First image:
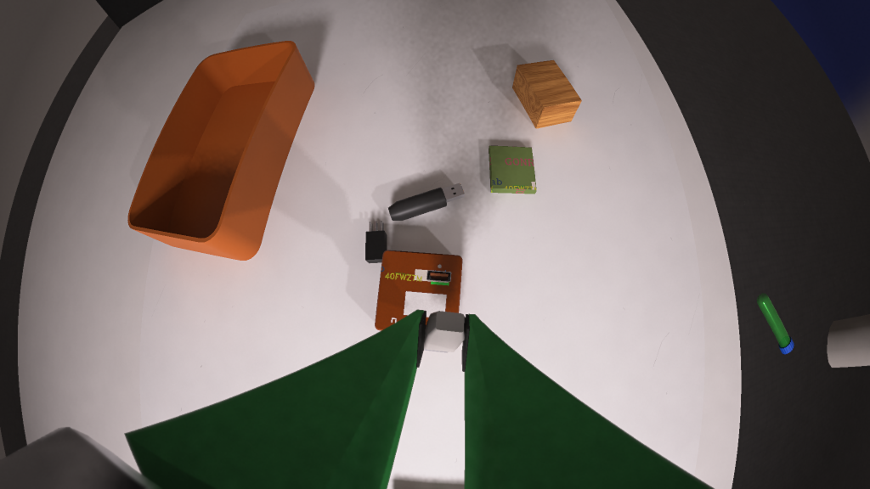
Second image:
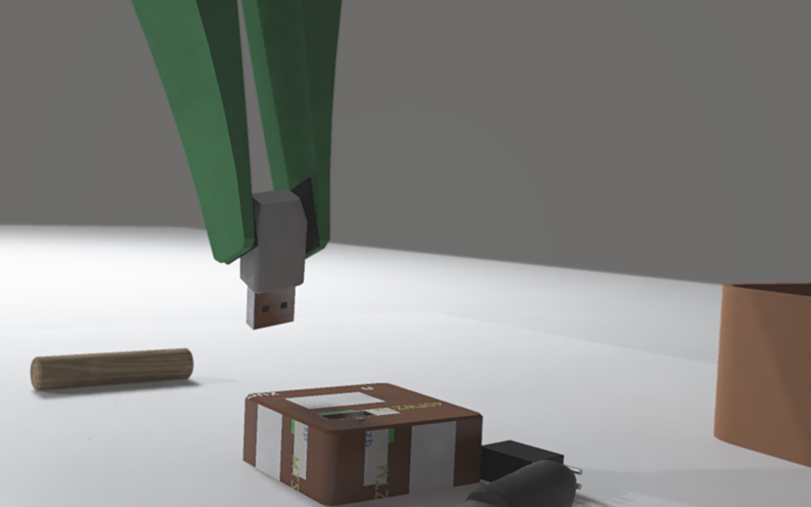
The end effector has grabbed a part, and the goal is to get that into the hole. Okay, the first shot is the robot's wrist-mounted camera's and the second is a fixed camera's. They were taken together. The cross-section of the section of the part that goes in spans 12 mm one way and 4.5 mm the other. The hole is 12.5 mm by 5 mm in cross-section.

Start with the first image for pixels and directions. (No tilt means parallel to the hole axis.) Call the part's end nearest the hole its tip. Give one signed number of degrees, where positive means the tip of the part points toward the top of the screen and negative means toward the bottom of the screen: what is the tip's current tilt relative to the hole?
-17.8

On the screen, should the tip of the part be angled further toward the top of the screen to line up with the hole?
Yes

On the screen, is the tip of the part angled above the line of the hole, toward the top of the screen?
No

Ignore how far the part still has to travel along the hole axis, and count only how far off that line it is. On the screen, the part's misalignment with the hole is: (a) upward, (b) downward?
(b) downward

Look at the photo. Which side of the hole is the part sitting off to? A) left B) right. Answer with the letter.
A

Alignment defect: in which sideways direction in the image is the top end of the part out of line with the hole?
Right

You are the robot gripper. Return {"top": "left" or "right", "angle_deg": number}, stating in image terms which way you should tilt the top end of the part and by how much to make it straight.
{"top": "left", "angle_deg": 10.9}
